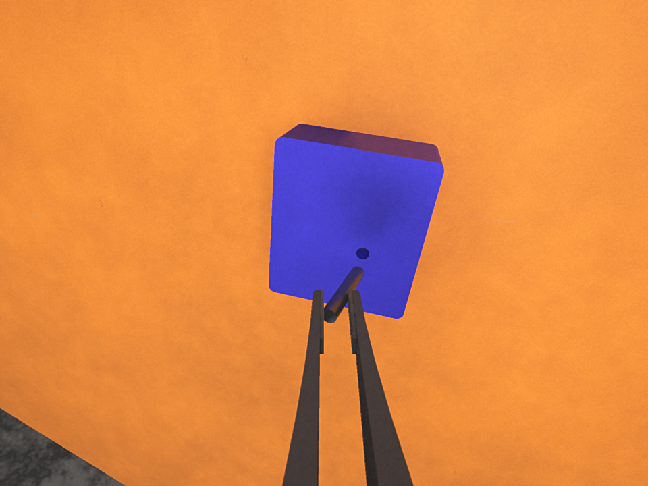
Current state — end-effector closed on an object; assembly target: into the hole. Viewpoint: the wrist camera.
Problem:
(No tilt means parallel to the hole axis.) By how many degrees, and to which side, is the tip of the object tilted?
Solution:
12° to the right

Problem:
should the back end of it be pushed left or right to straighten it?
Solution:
right

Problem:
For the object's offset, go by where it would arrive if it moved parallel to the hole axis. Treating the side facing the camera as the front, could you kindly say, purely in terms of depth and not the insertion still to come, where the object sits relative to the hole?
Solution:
In front of it

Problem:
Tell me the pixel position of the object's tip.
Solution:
(357, 272)

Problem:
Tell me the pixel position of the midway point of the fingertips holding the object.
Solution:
(336, 296)

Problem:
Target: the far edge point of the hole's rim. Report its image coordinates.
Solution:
(361, 259)

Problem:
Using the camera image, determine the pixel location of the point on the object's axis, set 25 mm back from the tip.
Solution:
(332, 309)

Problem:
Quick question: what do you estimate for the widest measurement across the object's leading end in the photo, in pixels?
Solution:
14 px

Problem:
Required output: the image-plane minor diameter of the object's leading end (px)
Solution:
12 px

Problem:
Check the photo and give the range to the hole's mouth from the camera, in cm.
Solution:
15.5 cm

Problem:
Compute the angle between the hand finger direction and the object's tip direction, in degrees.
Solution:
23 deg

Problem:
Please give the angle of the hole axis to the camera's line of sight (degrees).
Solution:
30 deg

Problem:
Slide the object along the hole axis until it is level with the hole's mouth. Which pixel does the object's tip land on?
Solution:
(363, 248)

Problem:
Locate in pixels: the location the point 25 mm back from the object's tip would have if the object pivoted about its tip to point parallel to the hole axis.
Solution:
(348, 314)
